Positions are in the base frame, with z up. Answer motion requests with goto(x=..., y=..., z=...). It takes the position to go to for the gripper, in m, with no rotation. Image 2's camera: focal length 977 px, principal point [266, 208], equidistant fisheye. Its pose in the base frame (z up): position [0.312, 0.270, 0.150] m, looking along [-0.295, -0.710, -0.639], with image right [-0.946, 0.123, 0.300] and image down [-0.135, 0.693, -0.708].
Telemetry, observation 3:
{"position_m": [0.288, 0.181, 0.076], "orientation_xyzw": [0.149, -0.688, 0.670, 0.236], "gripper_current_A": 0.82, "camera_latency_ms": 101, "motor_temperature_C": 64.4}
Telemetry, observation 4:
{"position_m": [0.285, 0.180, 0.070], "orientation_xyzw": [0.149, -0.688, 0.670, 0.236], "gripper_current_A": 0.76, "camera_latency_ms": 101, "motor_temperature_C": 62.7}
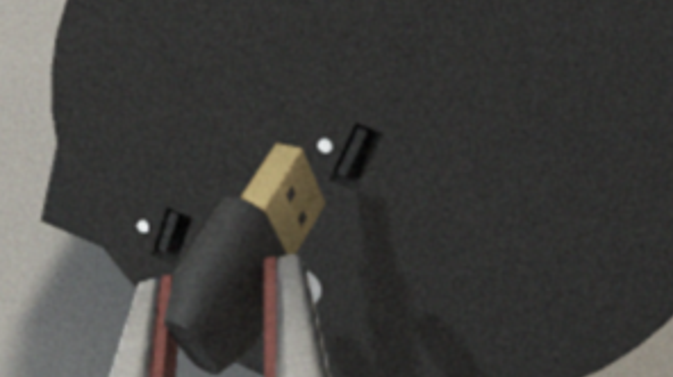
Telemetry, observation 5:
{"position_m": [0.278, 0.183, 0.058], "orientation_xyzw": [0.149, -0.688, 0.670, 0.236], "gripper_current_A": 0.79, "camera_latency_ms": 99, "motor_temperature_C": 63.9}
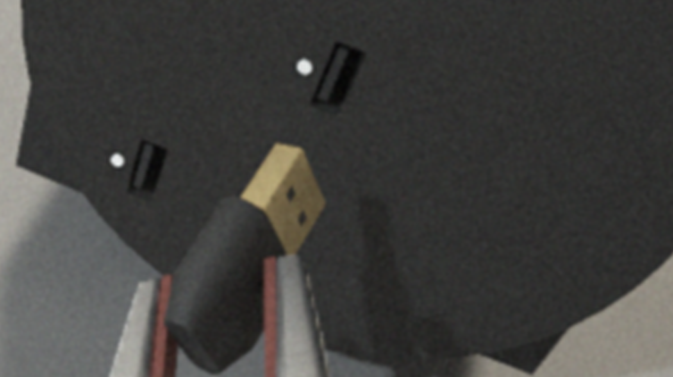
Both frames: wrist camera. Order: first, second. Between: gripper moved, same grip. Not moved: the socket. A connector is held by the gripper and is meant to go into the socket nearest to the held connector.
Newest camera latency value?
99 ms
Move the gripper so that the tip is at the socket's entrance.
goto(x=0.272, y=0.168, z=0.065)
